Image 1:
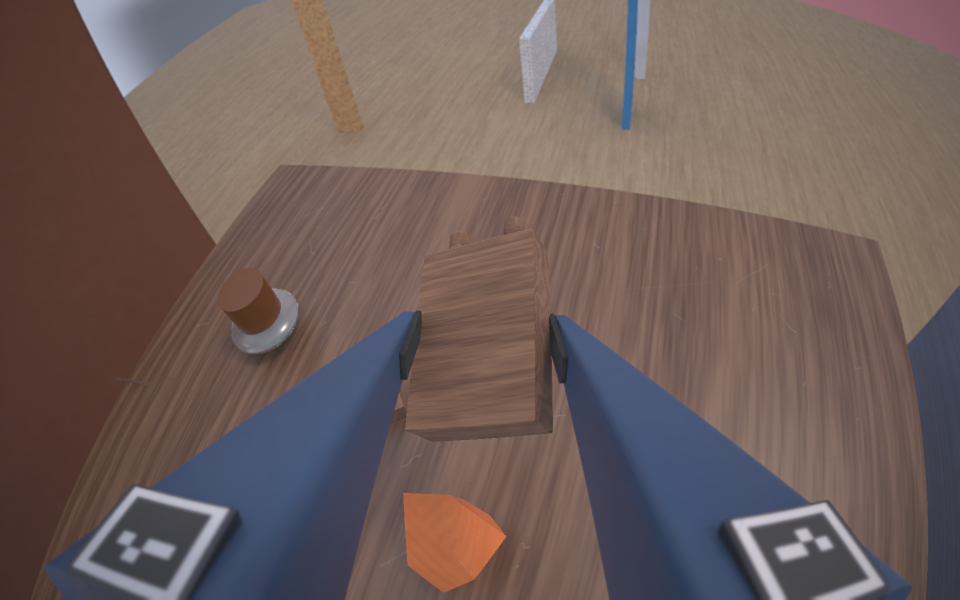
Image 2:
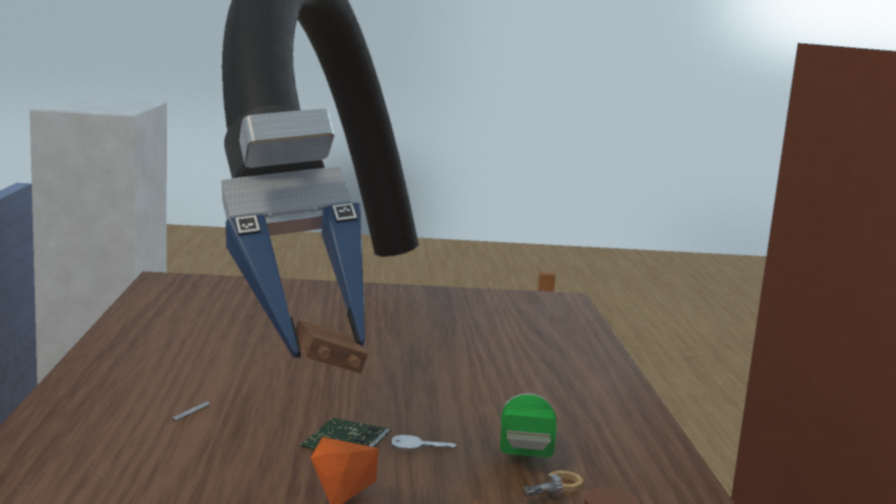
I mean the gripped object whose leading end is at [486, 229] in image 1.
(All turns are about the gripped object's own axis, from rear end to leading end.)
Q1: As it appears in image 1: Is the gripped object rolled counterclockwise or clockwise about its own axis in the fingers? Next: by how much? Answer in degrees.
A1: 26° counterclockwise
